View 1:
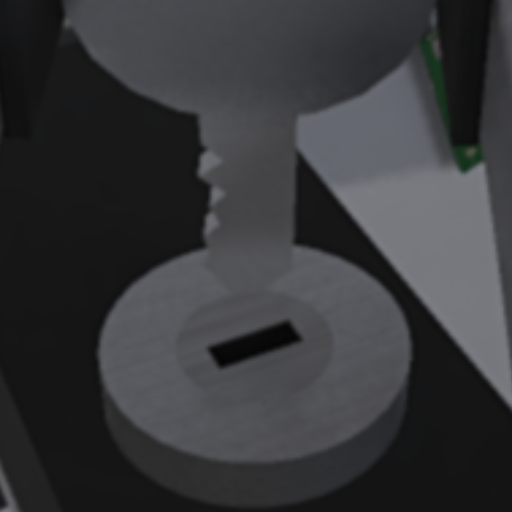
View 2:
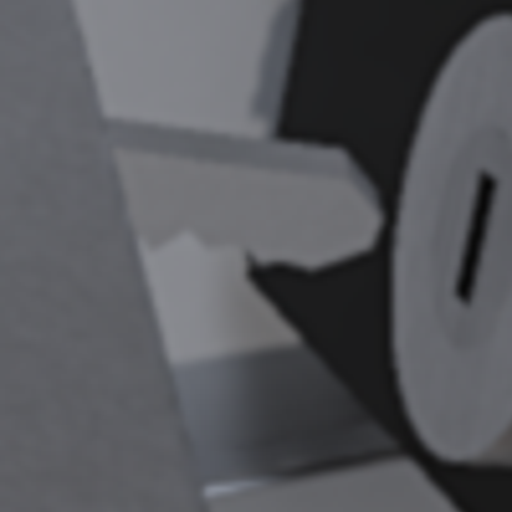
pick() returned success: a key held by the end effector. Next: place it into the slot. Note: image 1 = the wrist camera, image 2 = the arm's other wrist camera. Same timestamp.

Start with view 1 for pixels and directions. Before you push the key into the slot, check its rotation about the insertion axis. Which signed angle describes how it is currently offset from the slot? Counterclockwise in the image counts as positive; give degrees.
-28°
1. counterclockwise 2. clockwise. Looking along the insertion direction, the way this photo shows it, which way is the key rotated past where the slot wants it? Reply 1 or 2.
2
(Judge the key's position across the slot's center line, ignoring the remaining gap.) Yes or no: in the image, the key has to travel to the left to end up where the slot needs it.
No
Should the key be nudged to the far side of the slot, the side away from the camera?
No
